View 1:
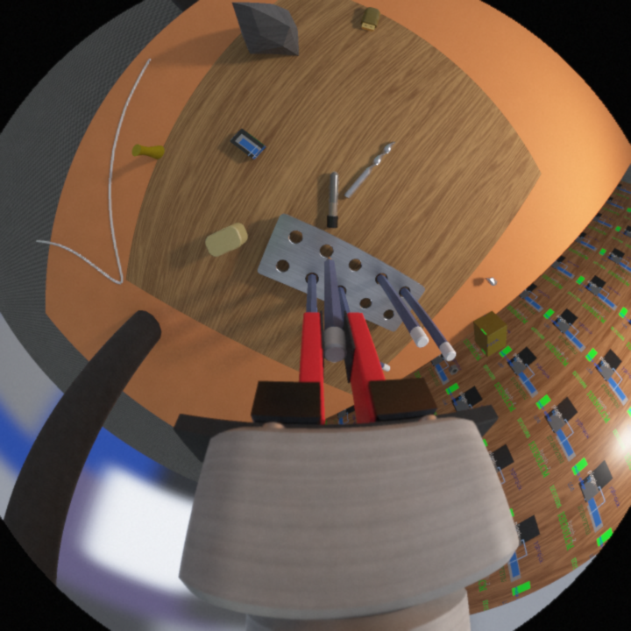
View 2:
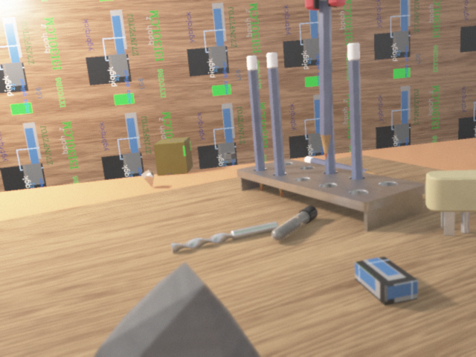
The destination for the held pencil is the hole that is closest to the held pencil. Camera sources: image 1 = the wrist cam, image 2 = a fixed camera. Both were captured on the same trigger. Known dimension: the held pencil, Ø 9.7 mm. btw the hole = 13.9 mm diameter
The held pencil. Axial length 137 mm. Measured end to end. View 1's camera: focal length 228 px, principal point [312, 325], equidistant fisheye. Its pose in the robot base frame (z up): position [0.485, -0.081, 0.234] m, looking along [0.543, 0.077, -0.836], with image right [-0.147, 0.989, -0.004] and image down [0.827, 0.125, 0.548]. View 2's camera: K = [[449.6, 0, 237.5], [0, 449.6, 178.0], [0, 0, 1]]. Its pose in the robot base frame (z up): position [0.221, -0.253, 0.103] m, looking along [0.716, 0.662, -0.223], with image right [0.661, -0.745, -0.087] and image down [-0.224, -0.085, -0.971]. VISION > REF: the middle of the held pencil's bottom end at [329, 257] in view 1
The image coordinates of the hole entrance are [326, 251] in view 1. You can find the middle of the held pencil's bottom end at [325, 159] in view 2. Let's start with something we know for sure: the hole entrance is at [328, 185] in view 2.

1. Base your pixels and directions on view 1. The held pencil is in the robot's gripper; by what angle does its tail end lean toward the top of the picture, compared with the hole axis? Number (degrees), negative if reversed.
0.5
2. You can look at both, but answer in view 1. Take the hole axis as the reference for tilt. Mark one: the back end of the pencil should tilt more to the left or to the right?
right
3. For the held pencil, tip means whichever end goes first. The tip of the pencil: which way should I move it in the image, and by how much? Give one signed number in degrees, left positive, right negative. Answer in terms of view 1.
2.6°
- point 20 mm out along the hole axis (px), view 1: [327, 256]
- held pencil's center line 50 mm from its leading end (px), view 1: [330, 275]
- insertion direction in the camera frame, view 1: [0.00, -0.55, 0.84]
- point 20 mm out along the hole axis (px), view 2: [327, 162]
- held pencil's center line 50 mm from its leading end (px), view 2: [325, 98]
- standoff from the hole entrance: 22.5 mm
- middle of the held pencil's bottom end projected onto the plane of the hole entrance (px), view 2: [327, 185]
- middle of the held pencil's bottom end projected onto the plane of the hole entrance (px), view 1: [327, 251]
